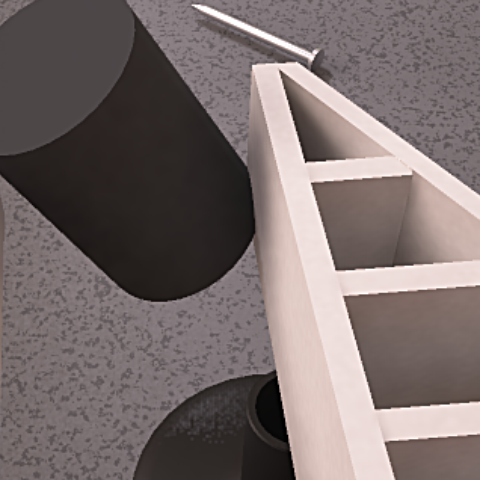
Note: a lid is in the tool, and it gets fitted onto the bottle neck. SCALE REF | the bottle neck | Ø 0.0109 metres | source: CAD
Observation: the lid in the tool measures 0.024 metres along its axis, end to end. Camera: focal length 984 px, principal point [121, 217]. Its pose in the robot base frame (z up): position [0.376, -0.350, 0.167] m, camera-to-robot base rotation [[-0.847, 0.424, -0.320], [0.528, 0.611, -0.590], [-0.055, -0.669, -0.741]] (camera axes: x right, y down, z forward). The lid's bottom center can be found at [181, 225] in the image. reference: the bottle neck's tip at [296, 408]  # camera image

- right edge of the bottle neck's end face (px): [346, 412]
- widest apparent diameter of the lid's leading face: 174 px
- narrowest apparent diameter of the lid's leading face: 129 px
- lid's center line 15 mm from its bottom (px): [98, 132]
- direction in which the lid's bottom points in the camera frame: [0.49, 0.51, 0.70]
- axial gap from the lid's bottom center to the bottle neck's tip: 27.0 mm
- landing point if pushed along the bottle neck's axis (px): [183, 384]

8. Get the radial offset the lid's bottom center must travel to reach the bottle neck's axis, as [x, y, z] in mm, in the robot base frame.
[-8.5, 9.5, 0.0]

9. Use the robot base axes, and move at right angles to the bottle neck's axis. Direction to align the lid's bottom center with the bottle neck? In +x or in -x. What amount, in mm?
8.5 mm -x

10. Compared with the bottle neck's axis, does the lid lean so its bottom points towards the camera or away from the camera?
away

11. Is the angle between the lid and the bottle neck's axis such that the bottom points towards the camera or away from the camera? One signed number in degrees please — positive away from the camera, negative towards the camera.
+9.5

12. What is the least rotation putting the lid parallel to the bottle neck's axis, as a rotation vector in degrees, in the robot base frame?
[-9, -25, 0]

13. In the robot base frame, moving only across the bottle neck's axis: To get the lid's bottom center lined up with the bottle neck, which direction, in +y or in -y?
+y

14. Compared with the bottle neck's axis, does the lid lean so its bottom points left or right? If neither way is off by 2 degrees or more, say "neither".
right

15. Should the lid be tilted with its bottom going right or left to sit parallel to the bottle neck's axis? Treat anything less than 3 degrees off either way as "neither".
left

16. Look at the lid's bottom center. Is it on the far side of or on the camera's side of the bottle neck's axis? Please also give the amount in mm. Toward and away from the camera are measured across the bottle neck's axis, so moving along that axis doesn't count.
1.9 mm to the far side

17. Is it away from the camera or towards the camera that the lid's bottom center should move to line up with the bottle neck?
towards
